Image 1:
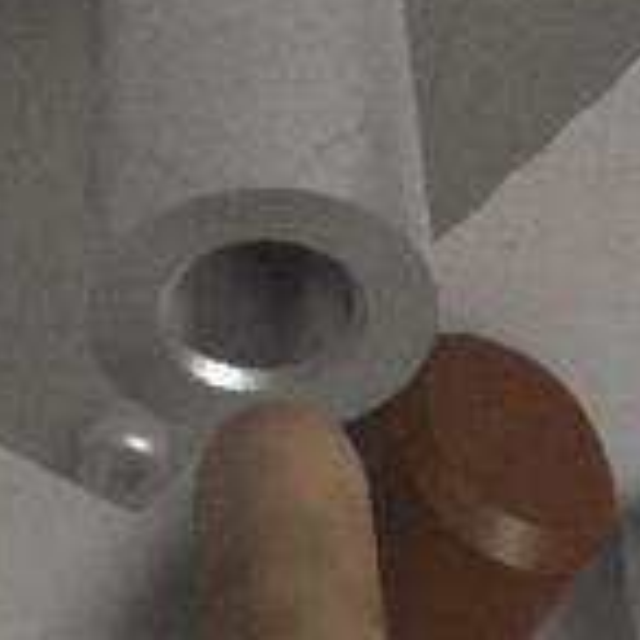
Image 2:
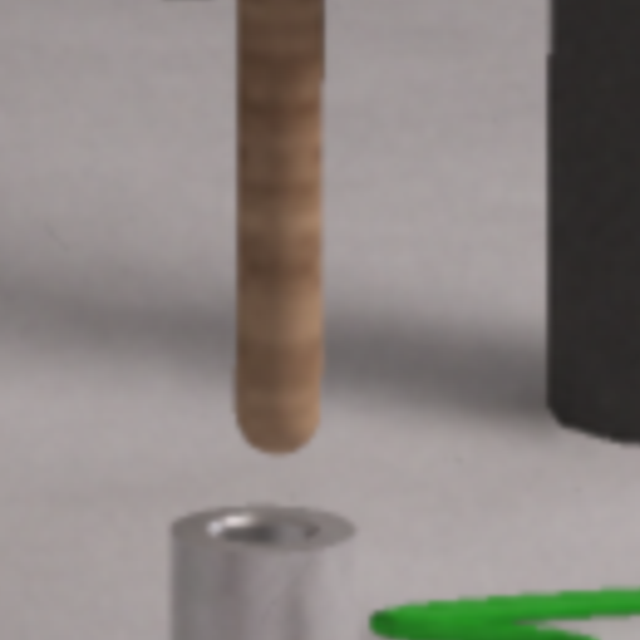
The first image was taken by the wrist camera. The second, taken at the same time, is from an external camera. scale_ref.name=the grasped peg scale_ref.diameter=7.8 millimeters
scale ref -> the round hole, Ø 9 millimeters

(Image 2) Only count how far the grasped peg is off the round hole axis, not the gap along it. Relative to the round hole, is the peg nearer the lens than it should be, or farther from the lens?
Farther
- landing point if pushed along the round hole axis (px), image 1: (266, 293)
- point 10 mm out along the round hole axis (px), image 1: (272, 508)
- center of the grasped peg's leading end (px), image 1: (273, 421)
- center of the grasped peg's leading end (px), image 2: (277, 453)
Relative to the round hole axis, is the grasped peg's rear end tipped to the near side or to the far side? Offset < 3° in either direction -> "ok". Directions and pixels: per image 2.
ok
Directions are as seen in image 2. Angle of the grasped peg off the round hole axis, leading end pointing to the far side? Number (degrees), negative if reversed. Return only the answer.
2
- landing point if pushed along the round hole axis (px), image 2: (277, 526)
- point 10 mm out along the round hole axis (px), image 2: (263, 421)
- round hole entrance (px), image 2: (263, 529)
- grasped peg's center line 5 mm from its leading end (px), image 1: (283, 524)
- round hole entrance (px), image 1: (262, 316)
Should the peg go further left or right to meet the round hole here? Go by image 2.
left
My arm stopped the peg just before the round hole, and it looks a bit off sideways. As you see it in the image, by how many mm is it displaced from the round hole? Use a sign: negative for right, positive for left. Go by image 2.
-1.3 mm
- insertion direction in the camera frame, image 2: [0.01, 0.99, 0.17]
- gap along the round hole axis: 6.9 mm
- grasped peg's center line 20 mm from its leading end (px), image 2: (279, 238)
